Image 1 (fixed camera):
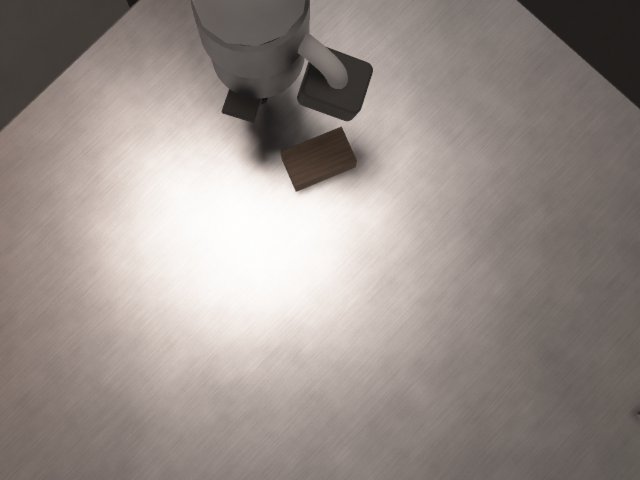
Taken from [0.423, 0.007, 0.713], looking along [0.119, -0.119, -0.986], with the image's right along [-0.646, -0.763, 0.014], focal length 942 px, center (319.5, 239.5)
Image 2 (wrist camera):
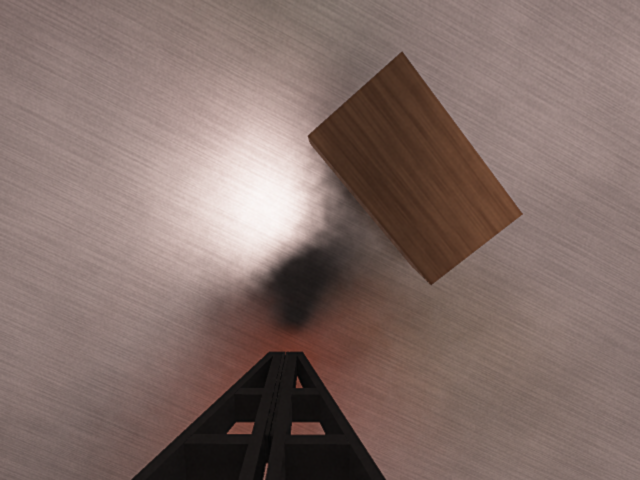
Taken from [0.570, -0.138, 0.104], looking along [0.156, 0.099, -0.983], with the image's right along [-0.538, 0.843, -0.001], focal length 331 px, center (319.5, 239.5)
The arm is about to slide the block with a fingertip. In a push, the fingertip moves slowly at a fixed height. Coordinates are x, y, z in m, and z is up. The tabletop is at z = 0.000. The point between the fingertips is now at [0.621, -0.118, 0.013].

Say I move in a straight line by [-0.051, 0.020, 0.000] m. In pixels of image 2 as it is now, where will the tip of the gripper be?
[441, 256]

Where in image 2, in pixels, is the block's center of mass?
[407, 175]

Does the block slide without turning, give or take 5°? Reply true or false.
false

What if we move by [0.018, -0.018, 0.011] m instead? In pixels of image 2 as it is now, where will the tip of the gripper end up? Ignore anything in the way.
[191, 402]

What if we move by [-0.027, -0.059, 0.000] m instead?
[152, 176]
